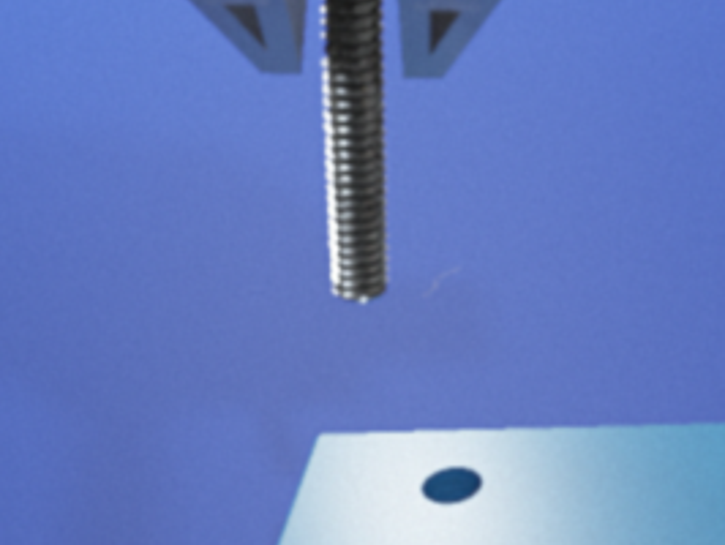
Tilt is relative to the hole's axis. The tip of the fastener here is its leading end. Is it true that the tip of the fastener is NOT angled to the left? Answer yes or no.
no
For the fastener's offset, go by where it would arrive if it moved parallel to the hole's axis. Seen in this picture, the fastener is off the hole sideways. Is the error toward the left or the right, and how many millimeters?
Toward the left, 4.9 mm
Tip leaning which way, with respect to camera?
Away from the camera.
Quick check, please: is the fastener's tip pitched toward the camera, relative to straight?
No
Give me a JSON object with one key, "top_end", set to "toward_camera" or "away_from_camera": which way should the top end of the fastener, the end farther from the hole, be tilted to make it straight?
{"top_end": "away_from_camera"}
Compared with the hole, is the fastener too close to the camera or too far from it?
Too far
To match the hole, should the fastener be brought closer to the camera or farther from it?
Closer
